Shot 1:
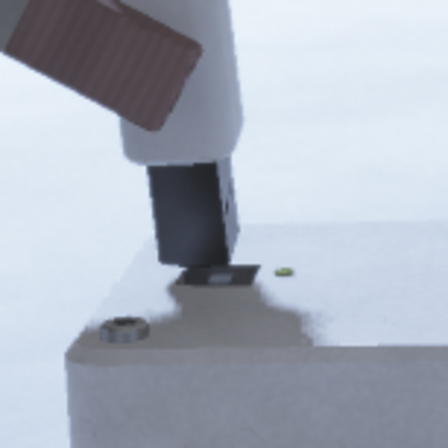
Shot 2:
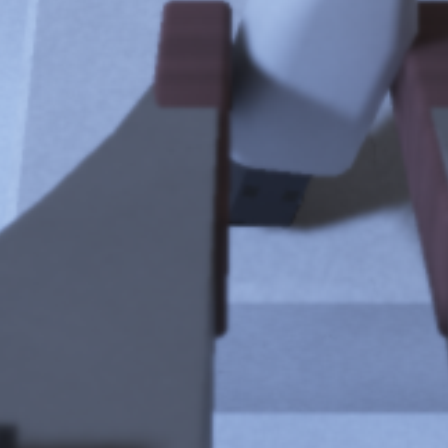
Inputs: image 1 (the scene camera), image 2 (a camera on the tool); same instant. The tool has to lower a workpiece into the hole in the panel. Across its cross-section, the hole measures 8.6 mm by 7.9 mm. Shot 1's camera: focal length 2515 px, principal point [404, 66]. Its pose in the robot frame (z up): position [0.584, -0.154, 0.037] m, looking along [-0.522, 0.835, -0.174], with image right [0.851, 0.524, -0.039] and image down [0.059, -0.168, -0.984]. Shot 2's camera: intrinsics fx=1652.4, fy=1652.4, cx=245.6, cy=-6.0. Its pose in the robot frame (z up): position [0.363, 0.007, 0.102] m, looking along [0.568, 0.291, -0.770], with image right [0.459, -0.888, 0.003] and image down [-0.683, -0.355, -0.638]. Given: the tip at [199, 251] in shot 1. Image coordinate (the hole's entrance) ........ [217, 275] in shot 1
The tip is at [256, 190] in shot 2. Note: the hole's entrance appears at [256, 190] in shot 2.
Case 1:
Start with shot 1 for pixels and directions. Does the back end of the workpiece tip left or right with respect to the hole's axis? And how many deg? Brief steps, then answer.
Tip at [199, 251]
20 mm back along its center line: [175, 67]
If it were straight, that would be at [188, 56]
The difference has a component of 13.7 px left
At about 10.22 px/mm, that's 13.7 / 10.22 = 1.3 mm
Its back end leans asin(1.3 / 20) = 4° that way, so its tip points right
So: Left, 4 degrees
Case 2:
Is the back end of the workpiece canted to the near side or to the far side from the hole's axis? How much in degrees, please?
Near side, 11 degrees
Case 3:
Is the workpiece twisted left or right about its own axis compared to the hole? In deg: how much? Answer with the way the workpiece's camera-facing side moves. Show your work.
Across its tip, its midline runs from [163, 253] to [235, 249]
Matched to the hole, that would run from [163, 253] to [235, 249]
So it's rolled about 0°
So: 0 degrees
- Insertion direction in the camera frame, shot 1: [0.04, 0.98, 0.17]
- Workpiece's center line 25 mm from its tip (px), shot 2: [323, 29]
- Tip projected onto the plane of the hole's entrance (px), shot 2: [256, 205]
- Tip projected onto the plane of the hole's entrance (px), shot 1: [200, 275]
